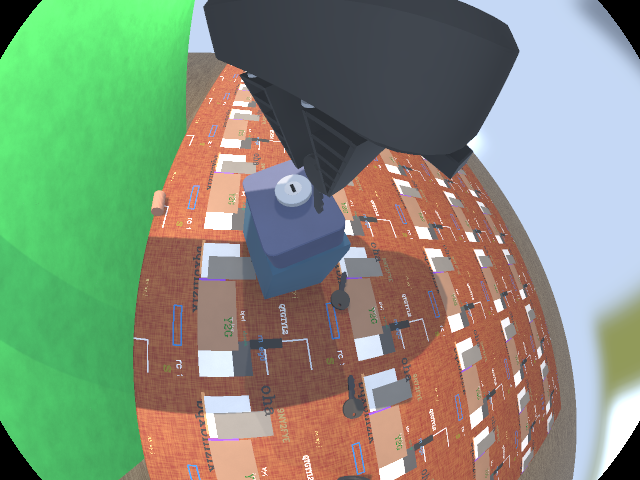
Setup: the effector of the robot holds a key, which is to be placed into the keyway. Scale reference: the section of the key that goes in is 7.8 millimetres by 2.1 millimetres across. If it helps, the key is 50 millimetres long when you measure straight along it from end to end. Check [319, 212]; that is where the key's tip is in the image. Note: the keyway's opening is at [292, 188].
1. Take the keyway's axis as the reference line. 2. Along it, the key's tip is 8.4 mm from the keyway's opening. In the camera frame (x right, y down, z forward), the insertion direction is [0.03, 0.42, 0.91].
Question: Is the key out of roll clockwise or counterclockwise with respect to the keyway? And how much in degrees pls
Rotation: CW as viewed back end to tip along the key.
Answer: Can't tell exactly from this view: somewhere between 2.0° clockwise and 28.0° counterclockwise. I'd look again from closer, or from another side.
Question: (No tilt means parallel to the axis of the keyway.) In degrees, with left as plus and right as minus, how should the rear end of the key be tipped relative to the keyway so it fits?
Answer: +1.8°
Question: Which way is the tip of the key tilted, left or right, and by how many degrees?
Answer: Left, 1.8 degrees
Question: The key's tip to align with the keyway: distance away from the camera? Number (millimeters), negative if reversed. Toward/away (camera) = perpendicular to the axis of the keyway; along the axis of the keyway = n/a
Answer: 30.5
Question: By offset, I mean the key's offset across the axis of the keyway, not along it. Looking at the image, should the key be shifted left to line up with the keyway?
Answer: Yes
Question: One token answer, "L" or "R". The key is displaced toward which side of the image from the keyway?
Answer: R
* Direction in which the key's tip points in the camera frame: [0.00, 0.43, 0.90]
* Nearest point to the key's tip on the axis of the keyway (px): [291, 181]
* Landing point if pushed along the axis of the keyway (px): [319, 218]
